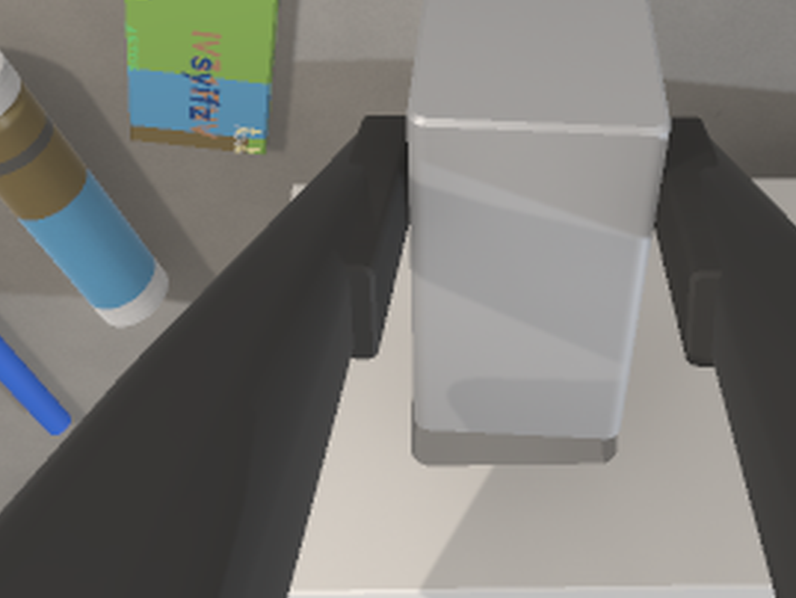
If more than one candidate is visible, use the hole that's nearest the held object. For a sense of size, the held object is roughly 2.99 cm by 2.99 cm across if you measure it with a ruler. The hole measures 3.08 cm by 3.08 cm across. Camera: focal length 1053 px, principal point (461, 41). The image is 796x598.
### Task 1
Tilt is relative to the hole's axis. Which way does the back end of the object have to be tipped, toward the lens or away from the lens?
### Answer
Toward the lens
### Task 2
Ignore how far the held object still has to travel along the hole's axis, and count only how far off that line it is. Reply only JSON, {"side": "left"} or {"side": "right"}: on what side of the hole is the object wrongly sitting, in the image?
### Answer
{"side": "right"}
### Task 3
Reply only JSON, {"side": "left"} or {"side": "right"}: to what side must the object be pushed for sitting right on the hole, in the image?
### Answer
{"side": "left"}
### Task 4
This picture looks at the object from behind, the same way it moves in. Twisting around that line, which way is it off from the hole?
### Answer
Clockwise.
